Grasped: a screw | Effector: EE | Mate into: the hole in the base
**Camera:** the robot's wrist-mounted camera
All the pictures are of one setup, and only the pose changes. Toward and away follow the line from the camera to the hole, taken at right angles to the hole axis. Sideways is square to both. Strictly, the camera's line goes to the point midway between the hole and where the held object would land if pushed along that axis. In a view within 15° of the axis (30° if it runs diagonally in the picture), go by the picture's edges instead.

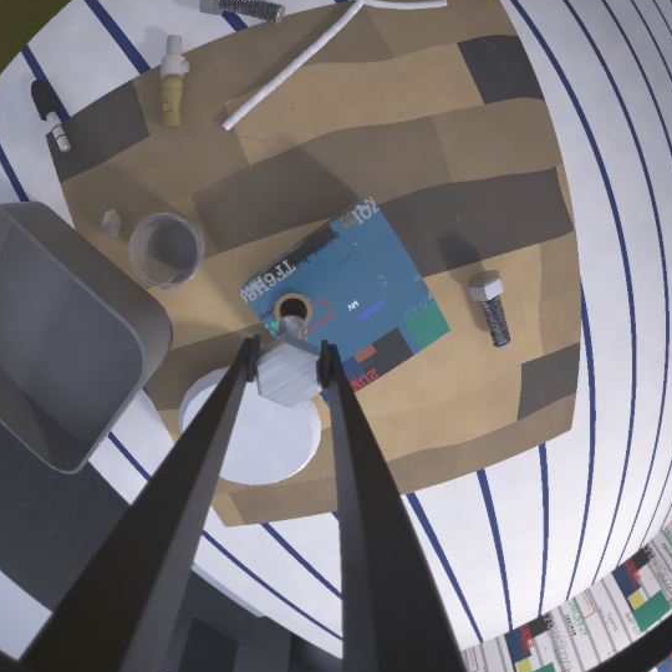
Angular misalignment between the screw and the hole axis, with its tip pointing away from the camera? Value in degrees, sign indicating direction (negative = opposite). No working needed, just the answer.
0
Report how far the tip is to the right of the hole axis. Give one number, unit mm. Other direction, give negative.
0
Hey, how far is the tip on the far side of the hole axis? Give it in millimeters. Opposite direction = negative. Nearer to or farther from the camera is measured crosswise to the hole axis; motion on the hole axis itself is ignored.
0

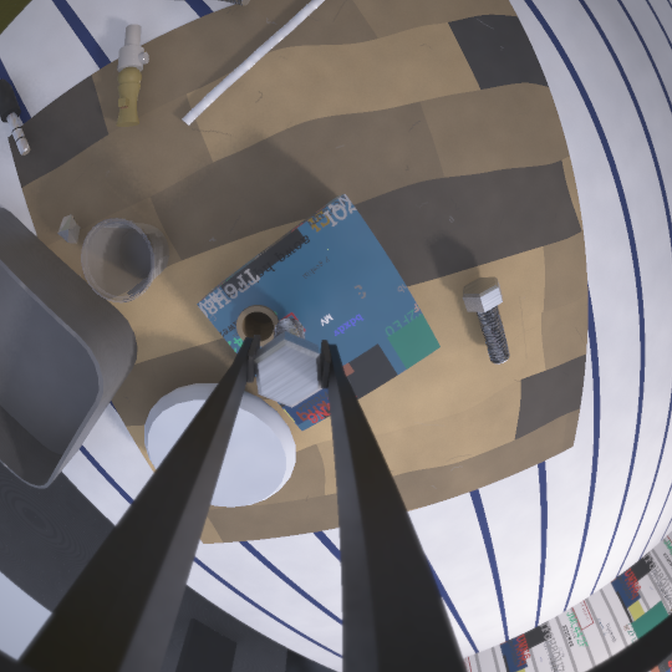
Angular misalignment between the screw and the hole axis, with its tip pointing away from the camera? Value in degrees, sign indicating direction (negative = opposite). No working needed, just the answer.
3
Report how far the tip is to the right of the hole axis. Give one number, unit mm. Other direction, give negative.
13

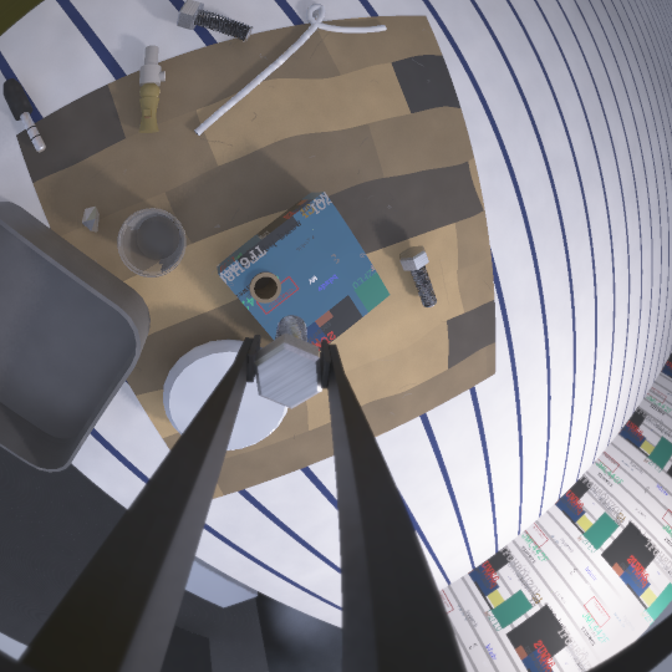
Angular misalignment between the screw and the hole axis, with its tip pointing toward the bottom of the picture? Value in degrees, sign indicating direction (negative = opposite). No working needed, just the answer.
1
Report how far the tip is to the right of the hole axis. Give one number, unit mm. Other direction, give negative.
0
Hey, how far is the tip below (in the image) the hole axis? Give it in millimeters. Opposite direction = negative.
2

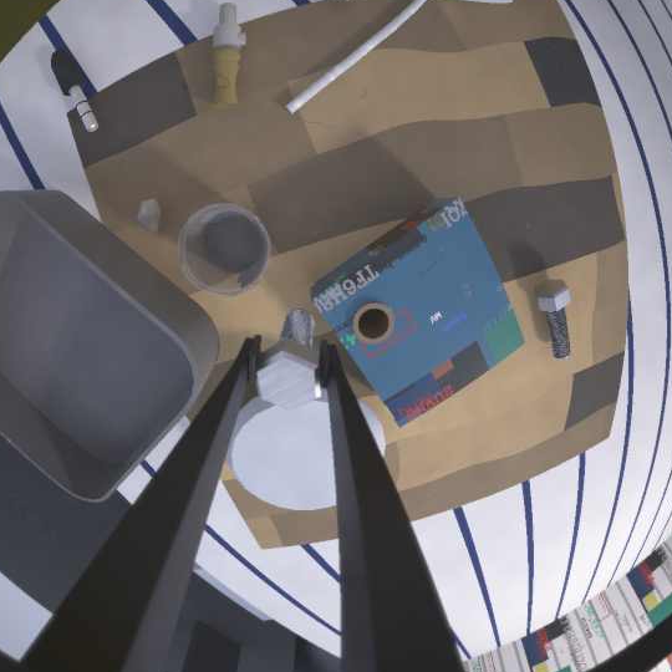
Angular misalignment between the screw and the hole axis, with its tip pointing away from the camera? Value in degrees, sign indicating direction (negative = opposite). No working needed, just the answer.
-5
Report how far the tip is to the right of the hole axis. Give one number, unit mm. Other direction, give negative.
-28
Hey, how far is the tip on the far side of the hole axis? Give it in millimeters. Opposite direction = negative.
-11

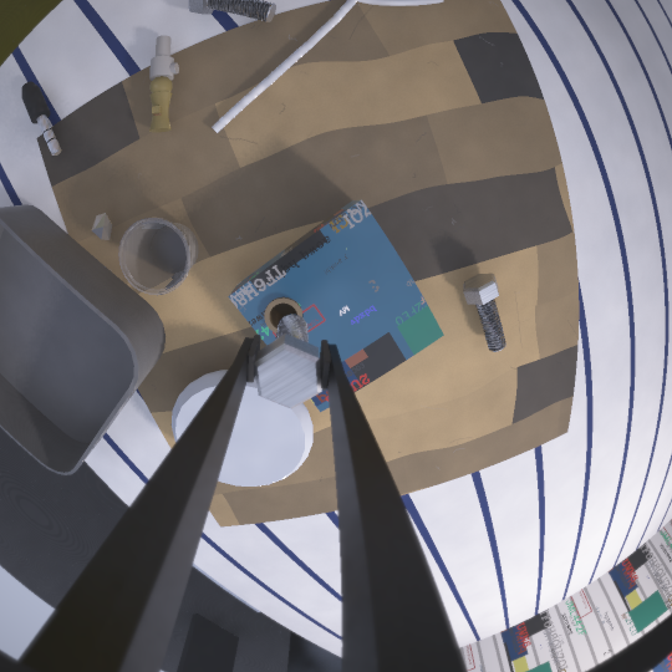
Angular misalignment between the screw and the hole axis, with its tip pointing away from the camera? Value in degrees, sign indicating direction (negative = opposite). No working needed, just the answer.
0
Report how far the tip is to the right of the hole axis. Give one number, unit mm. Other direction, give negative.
4
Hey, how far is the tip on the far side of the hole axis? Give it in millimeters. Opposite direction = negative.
-3

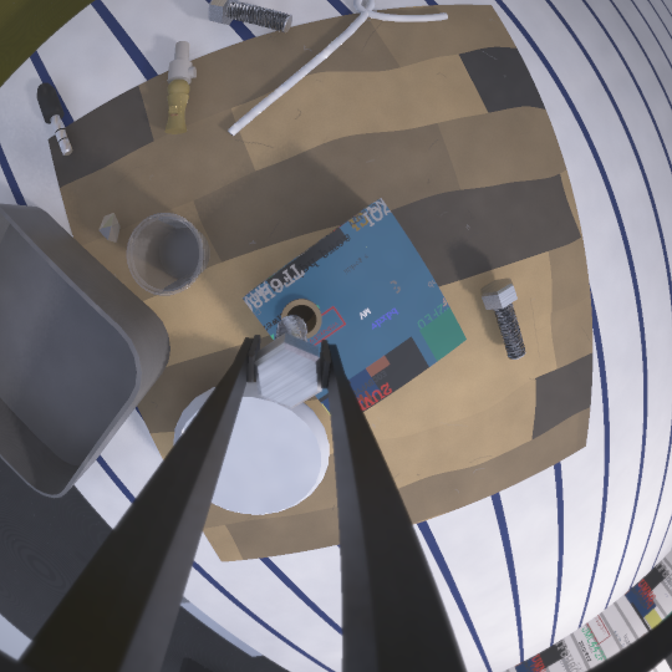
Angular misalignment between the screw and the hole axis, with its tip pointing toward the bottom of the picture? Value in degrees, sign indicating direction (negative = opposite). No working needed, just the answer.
-7
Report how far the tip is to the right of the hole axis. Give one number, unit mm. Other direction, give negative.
-4
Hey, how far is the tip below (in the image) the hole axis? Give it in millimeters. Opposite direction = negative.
1
